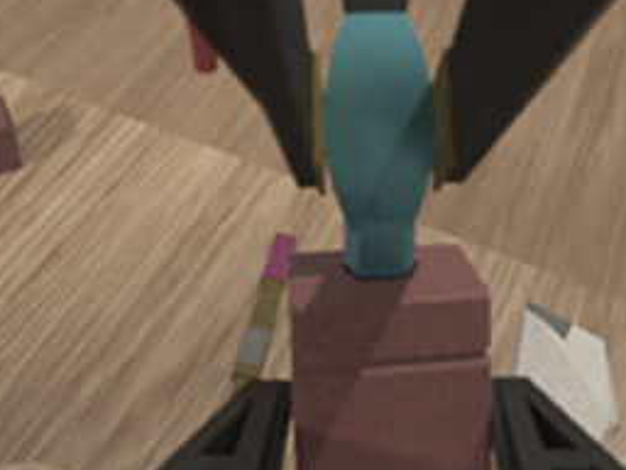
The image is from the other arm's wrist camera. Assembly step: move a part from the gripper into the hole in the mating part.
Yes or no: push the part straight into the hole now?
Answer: No. Turn the part 4 deg counterclockwise, as seen from its back end. Then slide it straight in.
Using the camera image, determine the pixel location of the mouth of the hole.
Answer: (382, 271)
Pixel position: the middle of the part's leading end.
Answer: (381, 270)
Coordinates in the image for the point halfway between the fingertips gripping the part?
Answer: (377, 144)
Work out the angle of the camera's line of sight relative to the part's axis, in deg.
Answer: 70
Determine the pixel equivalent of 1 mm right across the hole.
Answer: 8.7
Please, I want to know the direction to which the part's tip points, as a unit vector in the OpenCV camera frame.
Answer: [0.02, 0.99, 0.12]
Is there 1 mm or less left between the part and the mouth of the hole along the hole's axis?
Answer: yes
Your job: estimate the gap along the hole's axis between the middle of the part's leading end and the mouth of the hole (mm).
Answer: 0
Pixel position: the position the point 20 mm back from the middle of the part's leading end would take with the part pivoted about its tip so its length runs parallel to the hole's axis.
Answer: (377, 97)
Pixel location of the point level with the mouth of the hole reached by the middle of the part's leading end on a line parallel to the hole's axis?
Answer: (381, 271)
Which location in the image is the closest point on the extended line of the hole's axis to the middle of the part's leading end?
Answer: (382, 269)
